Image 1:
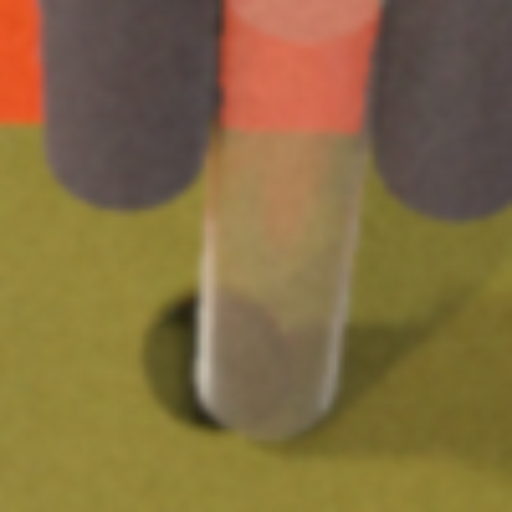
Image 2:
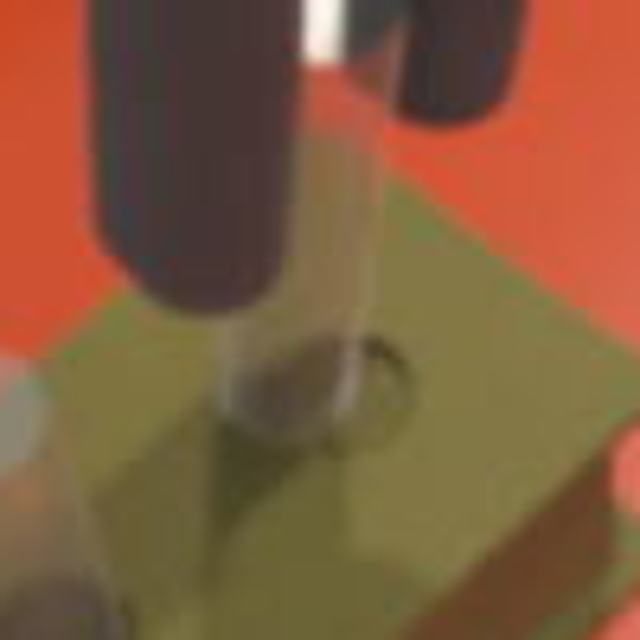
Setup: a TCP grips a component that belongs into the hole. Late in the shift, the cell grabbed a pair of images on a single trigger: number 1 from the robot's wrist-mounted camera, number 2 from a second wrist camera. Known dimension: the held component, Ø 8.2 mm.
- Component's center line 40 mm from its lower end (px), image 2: (320, 30)
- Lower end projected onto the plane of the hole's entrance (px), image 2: (286, 402)
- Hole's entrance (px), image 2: (338, 393)
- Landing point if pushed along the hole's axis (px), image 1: (265, 388)
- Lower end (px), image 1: (266, 384)
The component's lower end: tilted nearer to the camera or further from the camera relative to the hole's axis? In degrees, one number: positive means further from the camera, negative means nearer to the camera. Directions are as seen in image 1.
-11
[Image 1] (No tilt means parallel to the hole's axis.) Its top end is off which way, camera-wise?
Away from the camera.
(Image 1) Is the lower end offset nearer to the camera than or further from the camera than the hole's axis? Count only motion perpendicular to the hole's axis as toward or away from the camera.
Nearer
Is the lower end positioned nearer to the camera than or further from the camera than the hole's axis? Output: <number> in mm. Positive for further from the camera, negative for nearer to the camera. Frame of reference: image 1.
-1
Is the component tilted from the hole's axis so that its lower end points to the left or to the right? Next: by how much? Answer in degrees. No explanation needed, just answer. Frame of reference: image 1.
Right, 4 degrees
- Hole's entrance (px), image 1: (221, 357)
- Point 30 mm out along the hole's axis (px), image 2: (281, 79)
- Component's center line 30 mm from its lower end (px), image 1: (291, 120)
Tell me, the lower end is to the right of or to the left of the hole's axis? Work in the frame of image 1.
Right
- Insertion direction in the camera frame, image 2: [0.09, 0.59, 0.80]
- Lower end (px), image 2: (284, 394)
